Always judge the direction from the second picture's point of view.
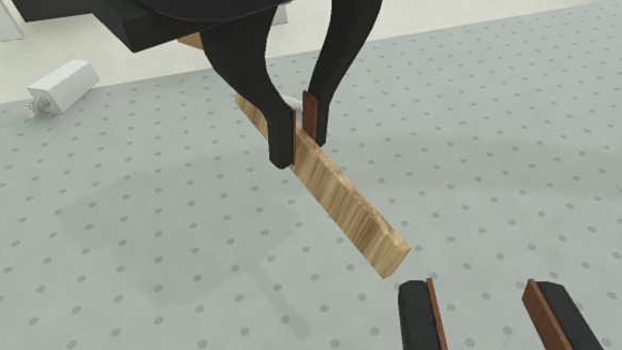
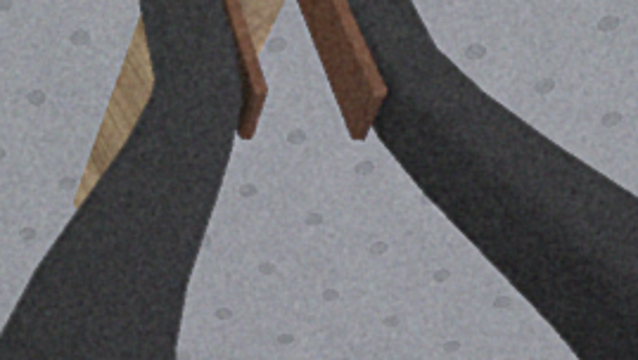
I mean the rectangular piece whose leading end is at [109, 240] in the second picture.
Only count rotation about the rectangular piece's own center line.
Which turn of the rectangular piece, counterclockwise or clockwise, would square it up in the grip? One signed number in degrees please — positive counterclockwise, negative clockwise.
-20
